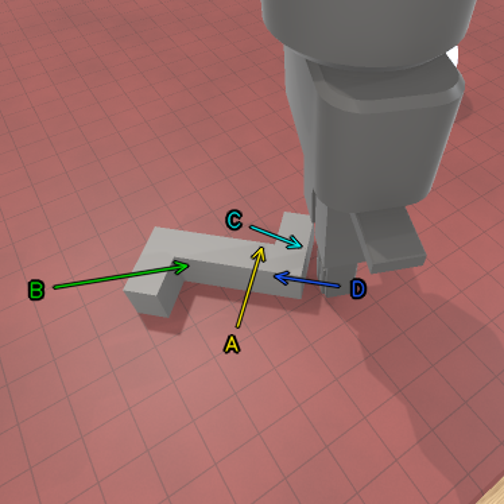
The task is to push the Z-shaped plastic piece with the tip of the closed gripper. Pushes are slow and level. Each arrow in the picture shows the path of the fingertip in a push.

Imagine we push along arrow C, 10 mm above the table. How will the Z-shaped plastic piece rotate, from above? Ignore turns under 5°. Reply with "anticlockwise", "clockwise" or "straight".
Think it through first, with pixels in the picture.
The push goes from (251, 226) to (299, 246).
In the picture, it goes mostly right.
The center of mass is at (228, 263).
The push's line passes above the center of mass.
Pushing right, above the center of mass, turns it clockwise.
Answer: clockwise
